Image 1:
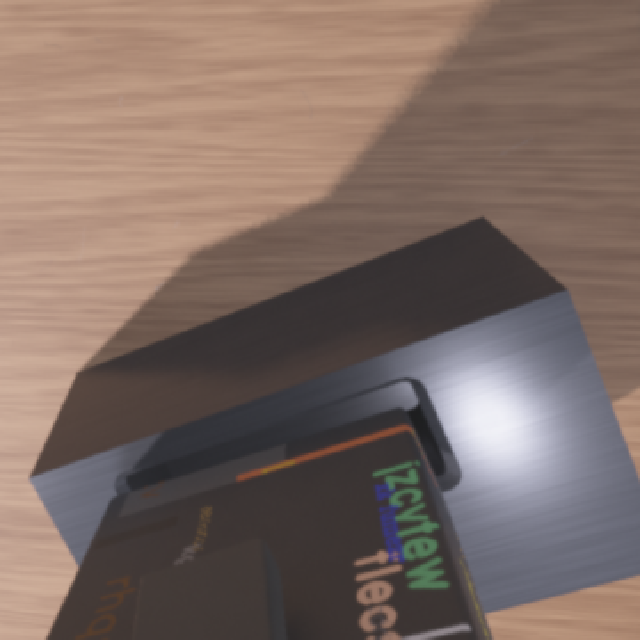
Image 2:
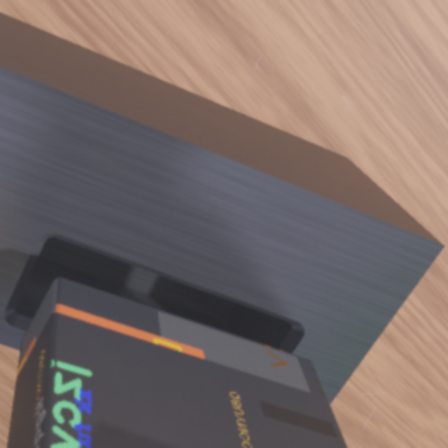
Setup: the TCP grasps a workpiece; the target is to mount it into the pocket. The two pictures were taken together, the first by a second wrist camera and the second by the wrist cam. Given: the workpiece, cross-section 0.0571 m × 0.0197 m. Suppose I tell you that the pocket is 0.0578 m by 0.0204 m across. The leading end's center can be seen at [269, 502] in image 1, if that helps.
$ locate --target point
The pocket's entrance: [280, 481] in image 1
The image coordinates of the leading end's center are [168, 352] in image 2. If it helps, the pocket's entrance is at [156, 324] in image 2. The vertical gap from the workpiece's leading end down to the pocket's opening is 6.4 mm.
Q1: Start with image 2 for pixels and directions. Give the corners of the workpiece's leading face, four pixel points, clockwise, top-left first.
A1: [55, 275], [315, 360], [264, 418], [19, 343]
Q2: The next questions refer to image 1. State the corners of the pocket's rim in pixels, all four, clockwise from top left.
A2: [121, 482], [412, 384], [453, 479], [165, 565]
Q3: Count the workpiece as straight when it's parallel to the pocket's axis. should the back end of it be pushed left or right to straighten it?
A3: right
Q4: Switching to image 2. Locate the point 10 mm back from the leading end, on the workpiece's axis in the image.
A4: [174, 396]
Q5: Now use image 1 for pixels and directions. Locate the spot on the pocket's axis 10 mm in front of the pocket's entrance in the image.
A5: [283, 516]
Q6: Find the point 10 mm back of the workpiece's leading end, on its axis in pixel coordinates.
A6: [266, 535]
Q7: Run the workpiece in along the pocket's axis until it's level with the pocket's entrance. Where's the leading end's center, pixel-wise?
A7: [267, 480]
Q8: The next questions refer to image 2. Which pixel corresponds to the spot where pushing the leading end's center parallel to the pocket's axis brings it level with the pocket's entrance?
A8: [163, 330]
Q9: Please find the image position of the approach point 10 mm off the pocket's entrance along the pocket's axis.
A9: [162, 358]
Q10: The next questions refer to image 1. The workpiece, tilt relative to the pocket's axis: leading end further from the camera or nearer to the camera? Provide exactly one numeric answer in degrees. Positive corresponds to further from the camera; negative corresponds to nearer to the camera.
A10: 6
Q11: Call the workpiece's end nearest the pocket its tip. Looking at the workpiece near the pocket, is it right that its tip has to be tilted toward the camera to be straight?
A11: Yes
